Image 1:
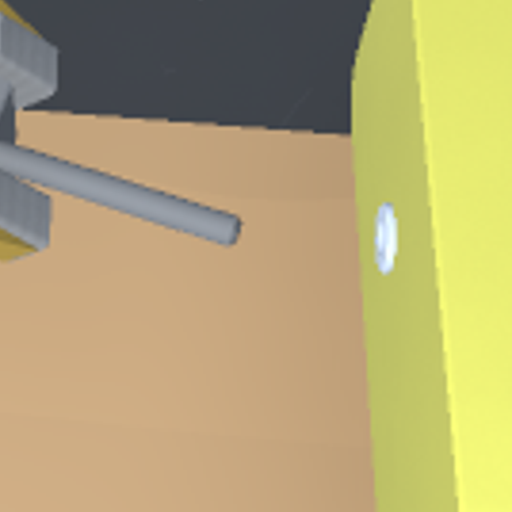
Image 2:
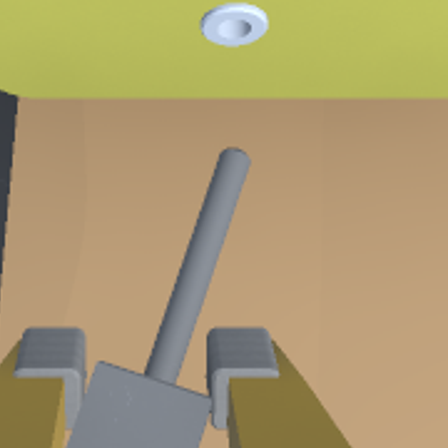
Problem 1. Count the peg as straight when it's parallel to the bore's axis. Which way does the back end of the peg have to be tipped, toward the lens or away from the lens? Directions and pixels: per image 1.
Toward the lens
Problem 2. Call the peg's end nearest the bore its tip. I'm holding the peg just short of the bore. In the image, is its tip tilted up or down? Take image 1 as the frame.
Down
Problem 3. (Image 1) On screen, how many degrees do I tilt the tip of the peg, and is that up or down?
16°, up
